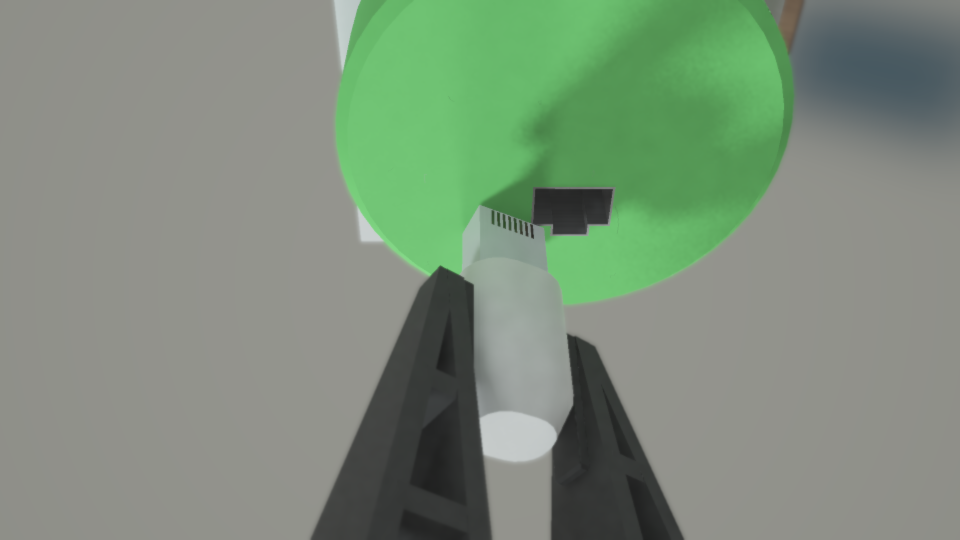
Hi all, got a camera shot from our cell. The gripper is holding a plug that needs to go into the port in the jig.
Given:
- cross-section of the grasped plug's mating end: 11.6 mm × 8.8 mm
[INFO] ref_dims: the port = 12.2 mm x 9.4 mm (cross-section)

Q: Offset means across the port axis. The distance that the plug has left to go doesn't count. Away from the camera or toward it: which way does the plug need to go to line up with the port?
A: toward
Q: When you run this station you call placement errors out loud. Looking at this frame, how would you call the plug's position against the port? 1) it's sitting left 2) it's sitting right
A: 1
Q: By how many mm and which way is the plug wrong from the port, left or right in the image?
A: 11.4 mm left
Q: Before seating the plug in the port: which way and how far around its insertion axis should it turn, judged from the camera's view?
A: counterclockwise 24°
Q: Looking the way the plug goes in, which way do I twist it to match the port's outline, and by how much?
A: Counterclockwise, 24°
